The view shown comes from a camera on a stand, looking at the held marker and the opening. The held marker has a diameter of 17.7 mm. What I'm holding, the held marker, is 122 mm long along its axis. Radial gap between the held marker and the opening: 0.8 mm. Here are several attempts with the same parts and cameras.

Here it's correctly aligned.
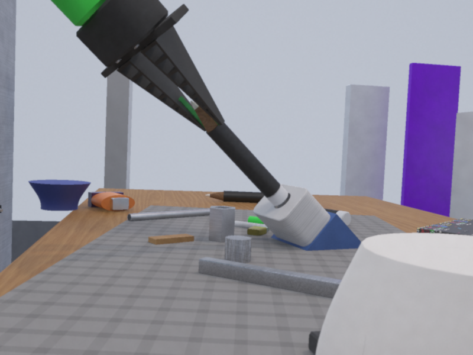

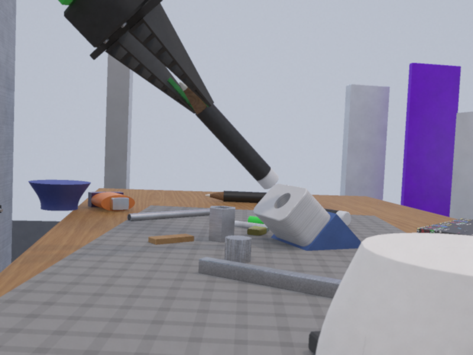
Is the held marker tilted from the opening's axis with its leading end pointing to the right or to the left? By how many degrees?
0°
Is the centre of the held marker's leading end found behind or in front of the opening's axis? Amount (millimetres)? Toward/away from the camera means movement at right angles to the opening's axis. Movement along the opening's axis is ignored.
2.4 mm behind
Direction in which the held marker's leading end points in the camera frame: [0.65, 0.68, 0.34]

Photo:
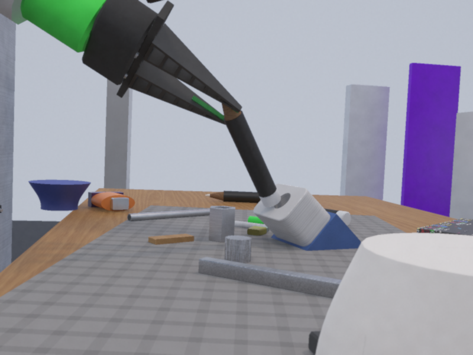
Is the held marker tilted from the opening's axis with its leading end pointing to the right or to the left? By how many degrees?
16° left
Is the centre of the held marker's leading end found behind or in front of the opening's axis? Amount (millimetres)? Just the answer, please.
7.2 mm behind
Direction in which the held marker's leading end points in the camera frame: [0.39, 0.80, 0.45]

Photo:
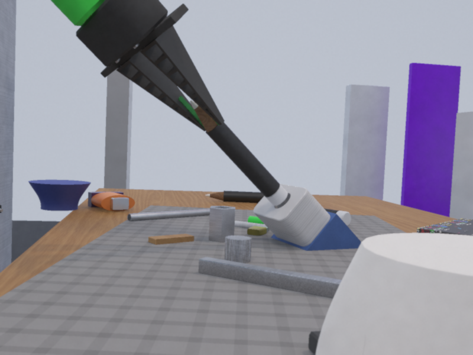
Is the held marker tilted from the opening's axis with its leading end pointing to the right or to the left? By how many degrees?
0°
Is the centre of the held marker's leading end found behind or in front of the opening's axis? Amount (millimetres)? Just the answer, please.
0.0 mm
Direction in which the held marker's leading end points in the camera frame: [0.64, 0.68, 0.35]

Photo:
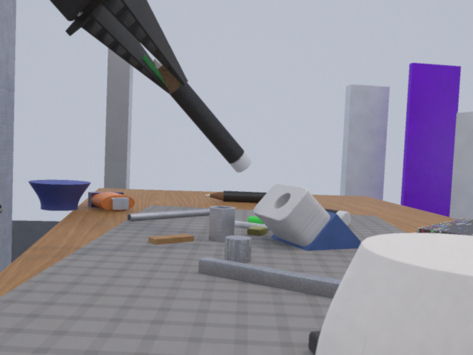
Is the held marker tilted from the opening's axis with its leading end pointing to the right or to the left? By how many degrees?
2° left
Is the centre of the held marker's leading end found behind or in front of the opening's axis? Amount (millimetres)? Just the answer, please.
8.0 mm behind
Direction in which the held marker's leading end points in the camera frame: [0.60, 0.69, 0.40]

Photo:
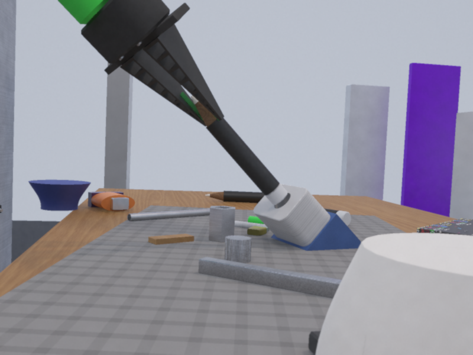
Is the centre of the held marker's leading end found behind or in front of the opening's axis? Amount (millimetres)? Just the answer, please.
0.1 mm in front
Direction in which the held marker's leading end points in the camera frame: [0.65, 0.74, 0.18]

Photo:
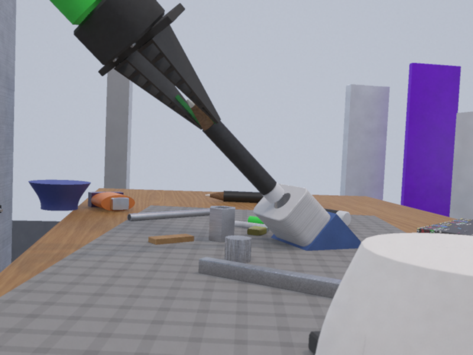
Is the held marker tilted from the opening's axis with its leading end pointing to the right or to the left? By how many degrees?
0°
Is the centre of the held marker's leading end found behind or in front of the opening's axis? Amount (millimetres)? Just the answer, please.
4.5 mm behind
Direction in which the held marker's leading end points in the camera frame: [0.65, 0.68, 0.34]
